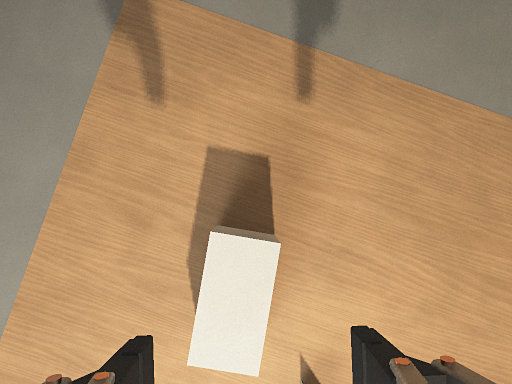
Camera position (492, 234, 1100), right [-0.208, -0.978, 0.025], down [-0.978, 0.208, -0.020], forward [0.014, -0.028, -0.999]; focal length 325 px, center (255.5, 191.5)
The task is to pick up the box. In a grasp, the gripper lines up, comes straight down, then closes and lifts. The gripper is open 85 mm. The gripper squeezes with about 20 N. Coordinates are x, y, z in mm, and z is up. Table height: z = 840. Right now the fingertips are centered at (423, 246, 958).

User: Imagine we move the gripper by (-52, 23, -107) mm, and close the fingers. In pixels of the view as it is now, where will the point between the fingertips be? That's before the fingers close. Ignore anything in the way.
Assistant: (235, 364)

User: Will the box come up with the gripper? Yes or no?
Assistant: No

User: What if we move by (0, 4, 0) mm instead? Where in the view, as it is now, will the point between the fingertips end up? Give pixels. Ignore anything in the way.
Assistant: (245, 362)

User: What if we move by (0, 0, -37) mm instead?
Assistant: (252, 327)

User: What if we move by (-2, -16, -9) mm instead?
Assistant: (288, 347)

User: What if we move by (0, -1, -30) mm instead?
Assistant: (254, 331)
